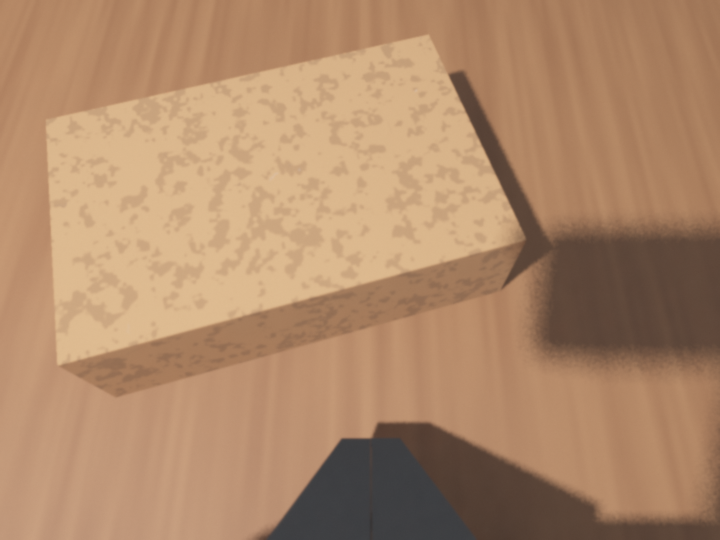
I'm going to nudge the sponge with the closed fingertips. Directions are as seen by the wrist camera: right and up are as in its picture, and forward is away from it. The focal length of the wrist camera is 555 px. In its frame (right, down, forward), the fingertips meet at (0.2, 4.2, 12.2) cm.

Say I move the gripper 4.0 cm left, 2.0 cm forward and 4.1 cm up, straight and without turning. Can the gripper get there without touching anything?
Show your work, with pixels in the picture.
Path of the gripper's tip: (370, 462) to (213, 276)
Height above the table: 0.9 cm to 0.9 cm
After 3.1 cm, a finger hits the sponge at (254, 334).
Answer: No

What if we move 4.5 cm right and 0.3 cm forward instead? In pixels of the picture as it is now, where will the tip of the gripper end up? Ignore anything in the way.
(569, 458)

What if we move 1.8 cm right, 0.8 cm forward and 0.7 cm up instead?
(446, 418)

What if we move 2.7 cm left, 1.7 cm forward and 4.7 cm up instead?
(262, 252)
